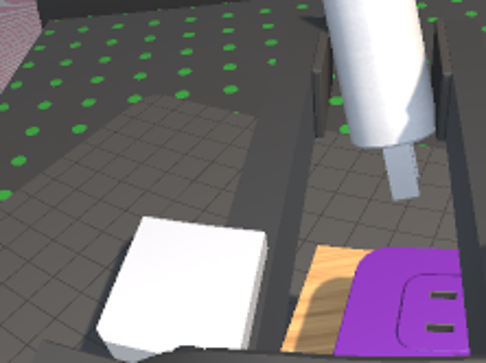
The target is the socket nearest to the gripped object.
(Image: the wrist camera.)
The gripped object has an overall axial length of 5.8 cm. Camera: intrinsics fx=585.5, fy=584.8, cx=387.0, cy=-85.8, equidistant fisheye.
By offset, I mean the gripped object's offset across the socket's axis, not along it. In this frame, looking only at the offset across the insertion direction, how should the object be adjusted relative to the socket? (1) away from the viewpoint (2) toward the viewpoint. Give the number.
2

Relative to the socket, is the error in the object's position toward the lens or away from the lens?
Away from the lens

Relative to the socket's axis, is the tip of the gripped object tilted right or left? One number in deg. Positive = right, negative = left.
10

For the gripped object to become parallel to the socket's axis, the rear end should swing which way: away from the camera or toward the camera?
Toward

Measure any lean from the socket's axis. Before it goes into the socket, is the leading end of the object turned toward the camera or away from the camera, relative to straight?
toward

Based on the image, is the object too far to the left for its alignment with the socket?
Yes

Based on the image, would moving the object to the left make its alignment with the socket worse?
Yes

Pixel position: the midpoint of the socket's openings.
[441, 311]

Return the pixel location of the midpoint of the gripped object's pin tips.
[407, 188]

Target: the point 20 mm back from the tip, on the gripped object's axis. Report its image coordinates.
[392, 113]

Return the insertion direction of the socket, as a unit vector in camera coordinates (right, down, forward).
[0.04, 0.97, 0.23]

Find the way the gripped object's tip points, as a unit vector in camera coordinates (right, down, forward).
[0.19, 0.98, -0.10]

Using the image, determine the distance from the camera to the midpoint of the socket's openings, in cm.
17.9 cm

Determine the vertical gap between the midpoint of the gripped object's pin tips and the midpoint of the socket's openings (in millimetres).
45.1

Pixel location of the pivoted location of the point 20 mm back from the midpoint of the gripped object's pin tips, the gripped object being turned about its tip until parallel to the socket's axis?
[405, 123]

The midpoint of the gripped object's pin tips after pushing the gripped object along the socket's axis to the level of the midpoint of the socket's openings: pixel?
[410, 300]

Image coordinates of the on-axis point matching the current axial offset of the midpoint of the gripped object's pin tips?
[444, 199]
